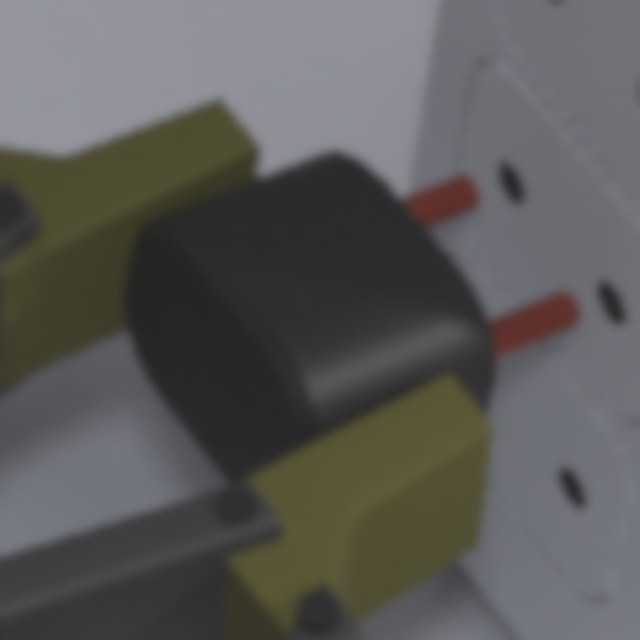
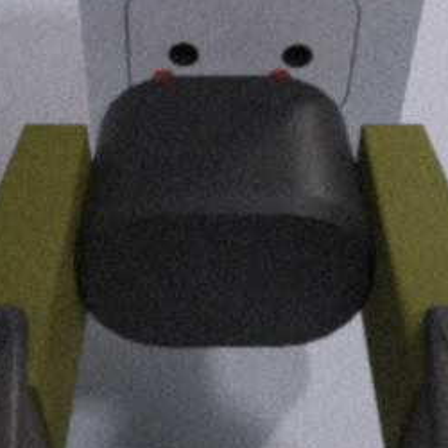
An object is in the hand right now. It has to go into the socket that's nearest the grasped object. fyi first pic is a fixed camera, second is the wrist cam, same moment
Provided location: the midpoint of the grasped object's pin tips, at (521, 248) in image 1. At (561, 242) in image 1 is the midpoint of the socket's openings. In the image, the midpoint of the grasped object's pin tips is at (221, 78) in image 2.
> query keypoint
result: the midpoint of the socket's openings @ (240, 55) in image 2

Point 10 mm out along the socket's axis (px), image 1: (484, 278)
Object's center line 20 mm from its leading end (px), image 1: (370, 309)
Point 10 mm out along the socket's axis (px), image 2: (242, 96)
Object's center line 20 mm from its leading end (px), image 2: (223, 161)
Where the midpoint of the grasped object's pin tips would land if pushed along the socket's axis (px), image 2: (221, 67)
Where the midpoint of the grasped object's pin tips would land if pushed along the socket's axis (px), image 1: (541, 238)
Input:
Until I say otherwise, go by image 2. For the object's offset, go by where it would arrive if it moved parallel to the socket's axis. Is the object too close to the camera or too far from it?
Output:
Too far
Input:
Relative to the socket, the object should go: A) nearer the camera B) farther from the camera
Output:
A
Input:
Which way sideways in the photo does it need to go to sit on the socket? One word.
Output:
right
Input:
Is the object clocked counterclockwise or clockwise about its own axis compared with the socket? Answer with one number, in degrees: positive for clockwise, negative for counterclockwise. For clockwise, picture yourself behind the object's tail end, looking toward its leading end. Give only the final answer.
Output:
-1
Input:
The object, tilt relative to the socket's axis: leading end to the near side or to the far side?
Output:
Far side
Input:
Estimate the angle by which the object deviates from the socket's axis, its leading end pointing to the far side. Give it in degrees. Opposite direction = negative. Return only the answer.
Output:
6
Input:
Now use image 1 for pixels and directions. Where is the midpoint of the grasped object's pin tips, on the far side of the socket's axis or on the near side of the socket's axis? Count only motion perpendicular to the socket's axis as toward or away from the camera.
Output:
Far side
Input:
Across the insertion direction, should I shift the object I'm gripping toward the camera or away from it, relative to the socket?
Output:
I should shift it toward the camera.
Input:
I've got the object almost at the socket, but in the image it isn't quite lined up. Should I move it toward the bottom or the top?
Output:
bottom
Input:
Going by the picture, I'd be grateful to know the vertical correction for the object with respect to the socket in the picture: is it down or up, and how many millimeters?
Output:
Down, 1 mm
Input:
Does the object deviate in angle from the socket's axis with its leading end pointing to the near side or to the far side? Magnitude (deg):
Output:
5° to the far side
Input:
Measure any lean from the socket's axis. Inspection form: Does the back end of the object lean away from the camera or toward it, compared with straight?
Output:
The back end leans 5° toward the camera.
